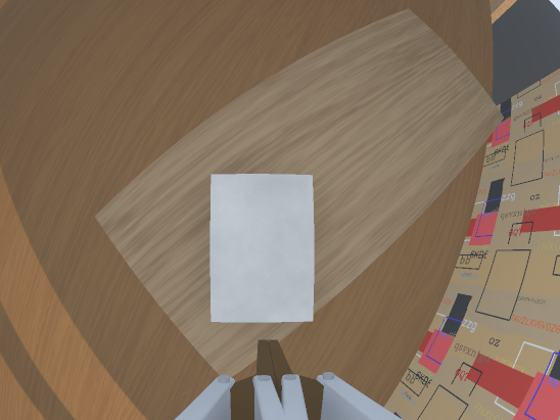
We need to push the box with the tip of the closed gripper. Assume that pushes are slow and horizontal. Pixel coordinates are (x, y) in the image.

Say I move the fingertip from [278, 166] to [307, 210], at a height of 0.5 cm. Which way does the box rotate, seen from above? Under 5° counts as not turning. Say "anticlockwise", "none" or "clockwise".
clockwise
